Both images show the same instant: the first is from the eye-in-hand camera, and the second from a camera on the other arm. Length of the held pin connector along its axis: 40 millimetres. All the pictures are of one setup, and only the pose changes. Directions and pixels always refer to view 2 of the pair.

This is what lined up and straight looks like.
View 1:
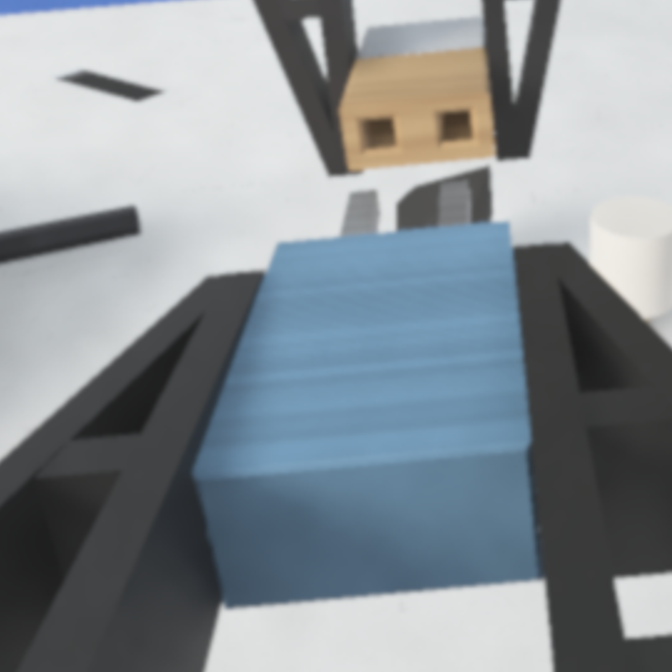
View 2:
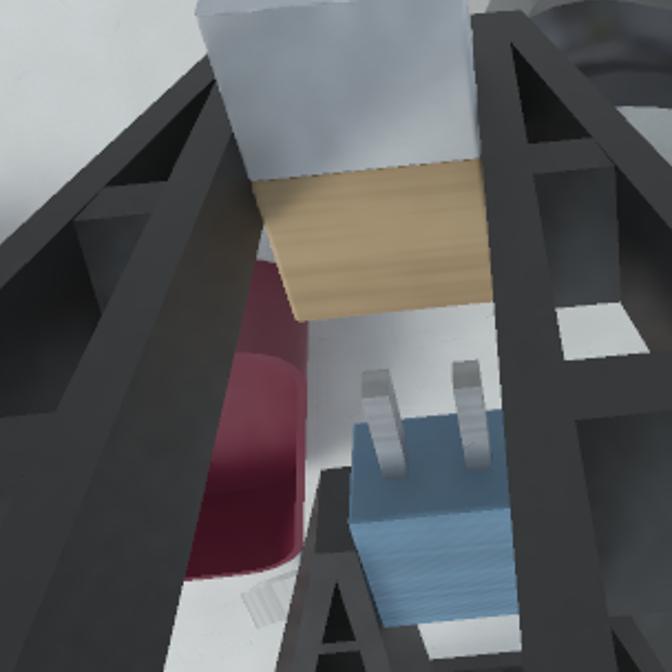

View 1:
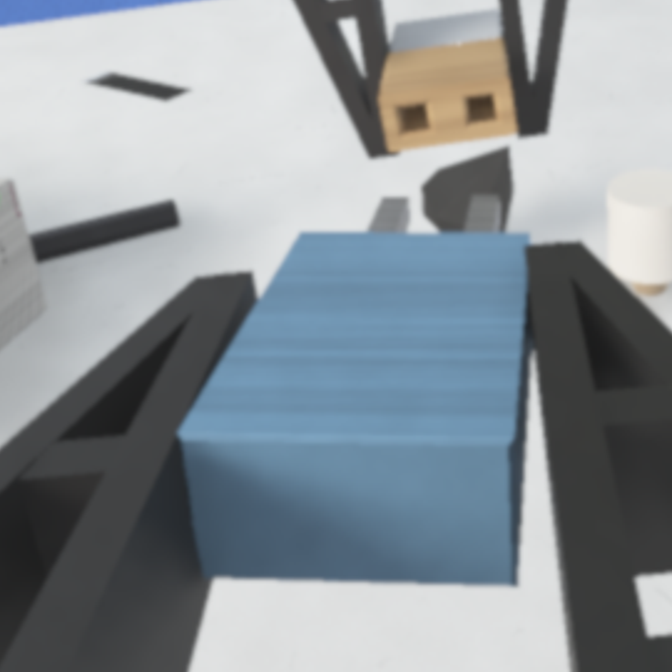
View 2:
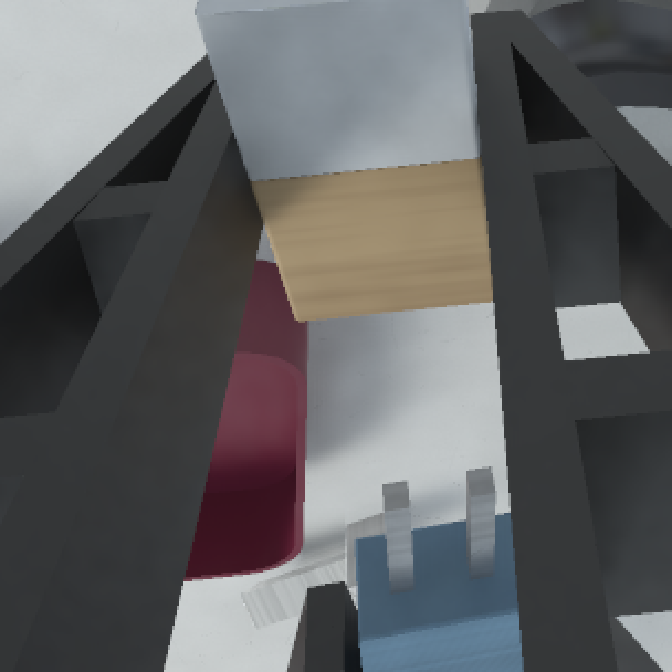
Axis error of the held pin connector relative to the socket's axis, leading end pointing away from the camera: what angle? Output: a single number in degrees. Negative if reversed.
3
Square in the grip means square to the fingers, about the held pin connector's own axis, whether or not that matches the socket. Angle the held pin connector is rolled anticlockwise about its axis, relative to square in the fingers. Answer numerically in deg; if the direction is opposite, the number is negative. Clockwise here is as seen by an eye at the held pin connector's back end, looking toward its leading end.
-4
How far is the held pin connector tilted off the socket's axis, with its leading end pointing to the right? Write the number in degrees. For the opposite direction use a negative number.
6
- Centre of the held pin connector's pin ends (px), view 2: (438, 488)

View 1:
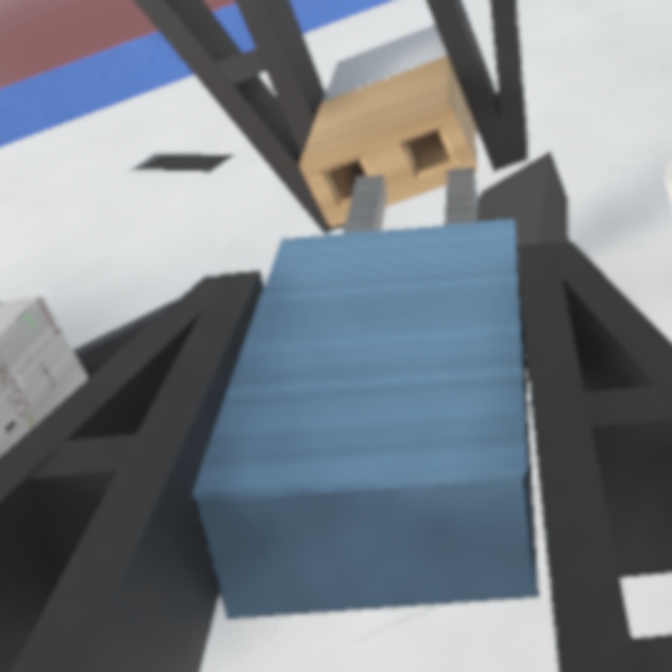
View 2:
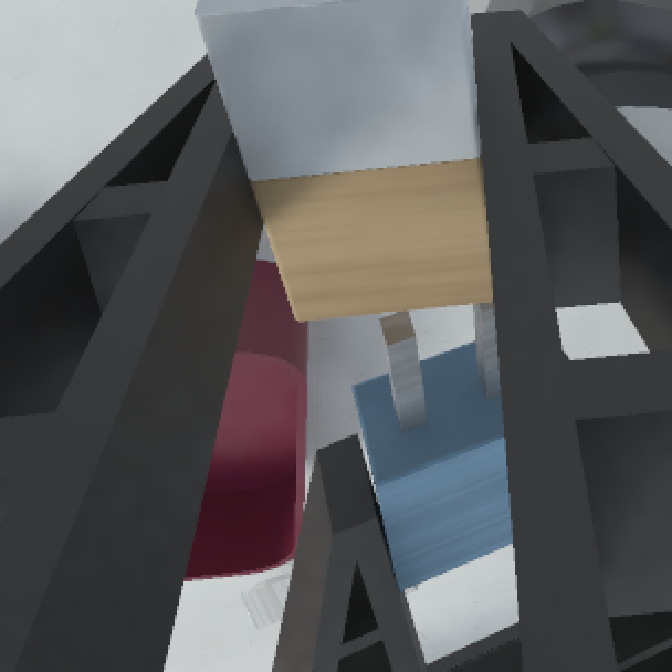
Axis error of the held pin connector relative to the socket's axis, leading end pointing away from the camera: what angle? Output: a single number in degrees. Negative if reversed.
-3
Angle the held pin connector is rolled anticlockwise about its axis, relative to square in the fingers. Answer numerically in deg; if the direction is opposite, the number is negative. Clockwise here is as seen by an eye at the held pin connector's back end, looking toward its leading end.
0
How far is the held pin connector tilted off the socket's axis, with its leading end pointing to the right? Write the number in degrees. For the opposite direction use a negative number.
2
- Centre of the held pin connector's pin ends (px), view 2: (444, 310)

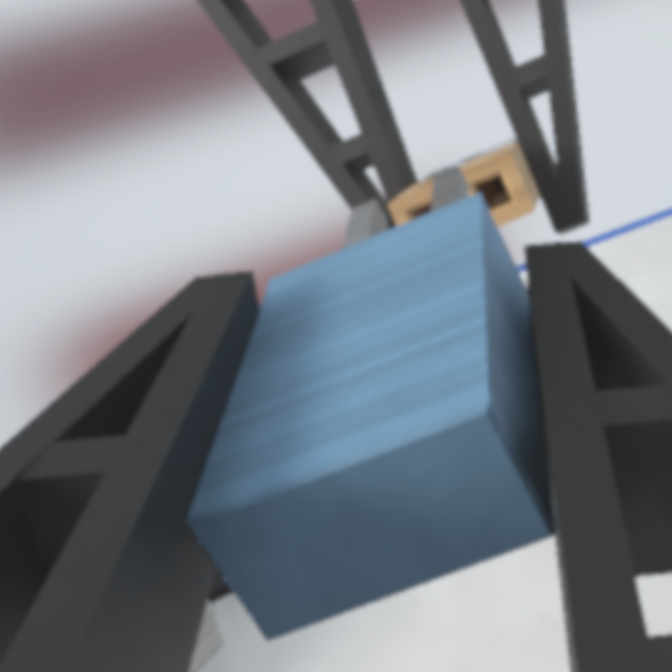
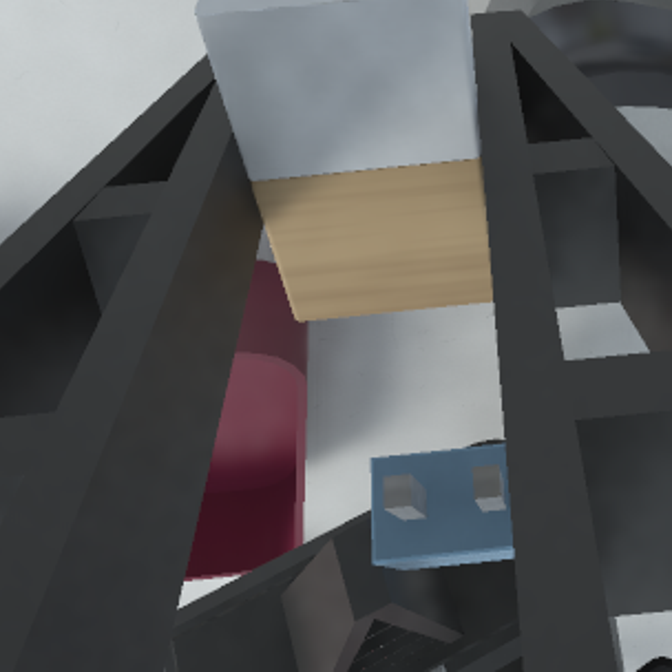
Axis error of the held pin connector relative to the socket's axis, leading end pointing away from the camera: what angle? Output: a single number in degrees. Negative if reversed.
-18
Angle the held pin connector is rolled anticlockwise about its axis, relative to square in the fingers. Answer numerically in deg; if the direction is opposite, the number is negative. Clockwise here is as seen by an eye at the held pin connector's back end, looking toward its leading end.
19
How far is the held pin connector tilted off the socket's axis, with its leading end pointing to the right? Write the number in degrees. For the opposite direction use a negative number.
-3
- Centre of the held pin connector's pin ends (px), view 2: (441, 486)

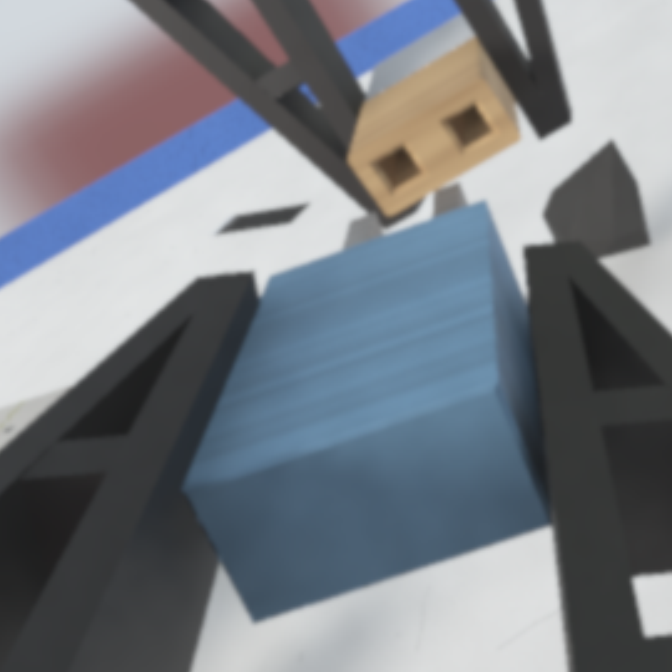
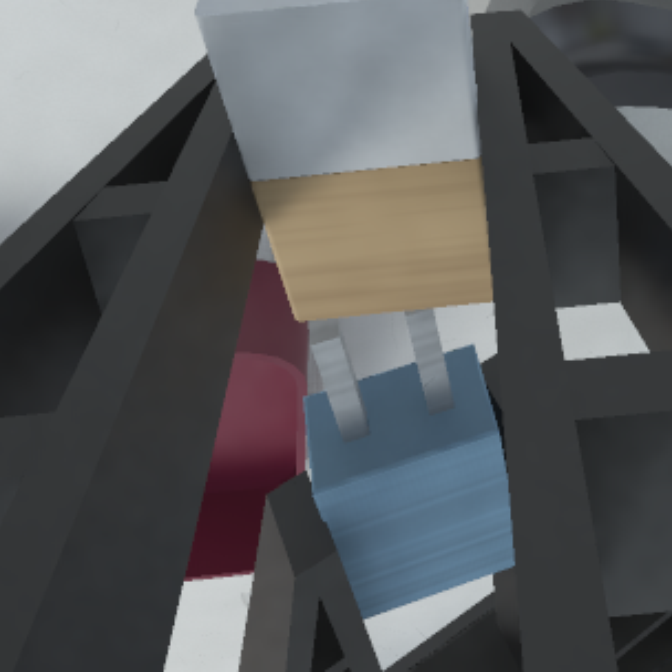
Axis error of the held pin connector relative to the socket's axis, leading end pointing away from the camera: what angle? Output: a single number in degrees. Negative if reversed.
3
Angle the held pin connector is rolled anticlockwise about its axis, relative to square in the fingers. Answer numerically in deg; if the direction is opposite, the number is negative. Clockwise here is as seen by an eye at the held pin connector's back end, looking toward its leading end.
15
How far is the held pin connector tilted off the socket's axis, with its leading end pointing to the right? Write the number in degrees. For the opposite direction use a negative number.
-1
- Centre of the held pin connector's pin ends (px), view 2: (370, 314)
